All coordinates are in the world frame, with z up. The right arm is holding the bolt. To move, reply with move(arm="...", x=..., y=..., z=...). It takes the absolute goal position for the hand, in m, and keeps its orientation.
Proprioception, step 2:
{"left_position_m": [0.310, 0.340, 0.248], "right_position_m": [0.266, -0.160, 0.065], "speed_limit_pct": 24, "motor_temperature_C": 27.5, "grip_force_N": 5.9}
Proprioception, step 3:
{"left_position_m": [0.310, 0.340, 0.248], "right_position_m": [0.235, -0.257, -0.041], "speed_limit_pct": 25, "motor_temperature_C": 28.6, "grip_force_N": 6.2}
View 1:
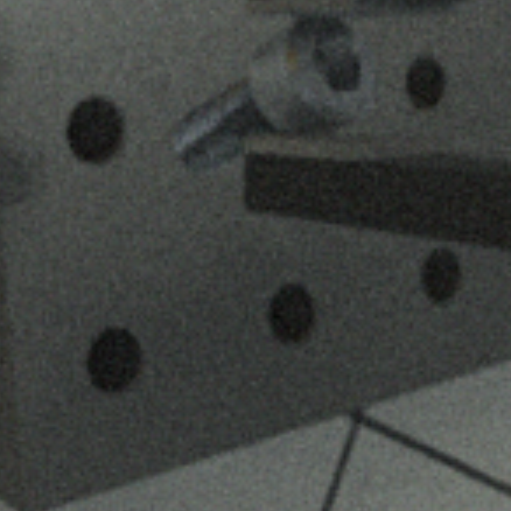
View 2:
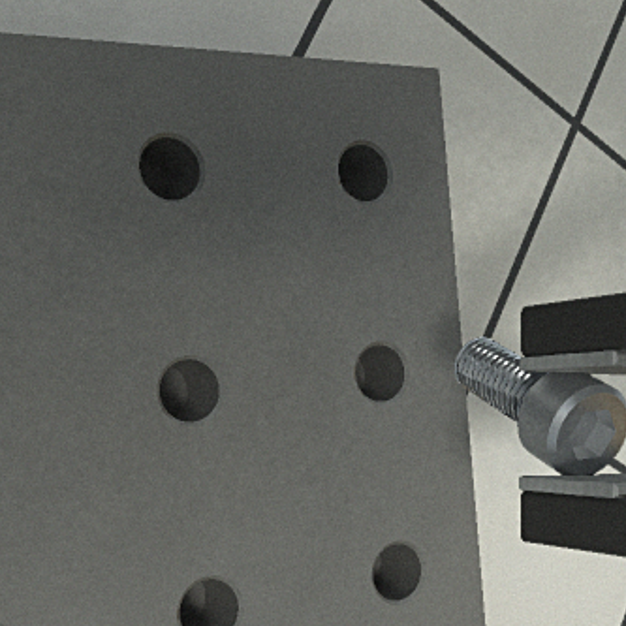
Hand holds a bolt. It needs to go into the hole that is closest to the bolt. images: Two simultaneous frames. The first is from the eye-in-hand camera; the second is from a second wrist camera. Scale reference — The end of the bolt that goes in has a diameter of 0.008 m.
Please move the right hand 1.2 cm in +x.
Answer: move(arm="right", x=0.247, y=-0.257, z=-0.041)
